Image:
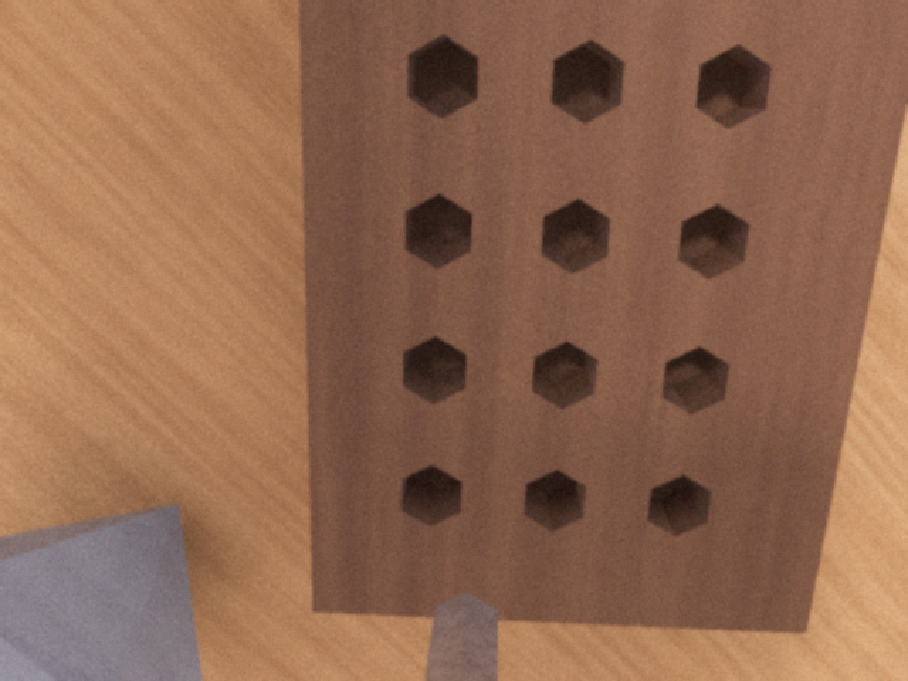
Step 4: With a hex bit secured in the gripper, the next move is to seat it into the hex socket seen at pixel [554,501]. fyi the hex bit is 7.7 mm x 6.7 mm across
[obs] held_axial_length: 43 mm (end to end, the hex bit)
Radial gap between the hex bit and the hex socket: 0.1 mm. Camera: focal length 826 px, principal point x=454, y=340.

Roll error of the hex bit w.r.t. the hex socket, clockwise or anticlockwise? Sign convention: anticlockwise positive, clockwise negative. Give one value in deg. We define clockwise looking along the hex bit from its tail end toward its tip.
0
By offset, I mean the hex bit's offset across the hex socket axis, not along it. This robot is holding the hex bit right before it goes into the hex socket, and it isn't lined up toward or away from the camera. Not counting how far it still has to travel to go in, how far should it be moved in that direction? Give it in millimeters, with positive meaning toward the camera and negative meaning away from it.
+8.3 mm
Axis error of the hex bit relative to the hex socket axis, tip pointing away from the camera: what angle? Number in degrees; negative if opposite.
2
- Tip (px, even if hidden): x=466, y=620
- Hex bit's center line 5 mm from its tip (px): x=463, y=650
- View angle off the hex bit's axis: 35 degrees
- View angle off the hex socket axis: 29 degrees
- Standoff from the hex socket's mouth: 9.6 mm
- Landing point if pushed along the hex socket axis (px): x=467, y=569
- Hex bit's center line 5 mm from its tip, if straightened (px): x=465, y=651
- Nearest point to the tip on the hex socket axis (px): x=563, y=546
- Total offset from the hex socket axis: 13.6 mm
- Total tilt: 3 degrees
